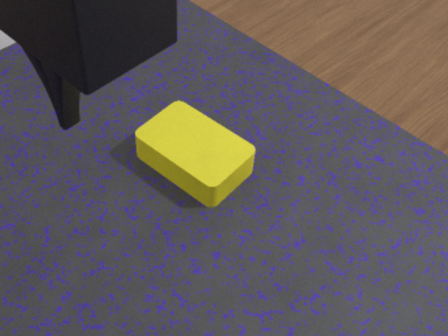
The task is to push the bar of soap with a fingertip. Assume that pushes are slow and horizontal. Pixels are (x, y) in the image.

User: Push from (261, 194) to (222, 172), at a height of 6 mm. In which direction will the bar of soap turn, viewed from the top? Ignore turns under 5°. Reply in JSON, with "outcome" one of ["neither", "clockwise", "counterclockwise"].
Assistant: {"outcome": "neither"}
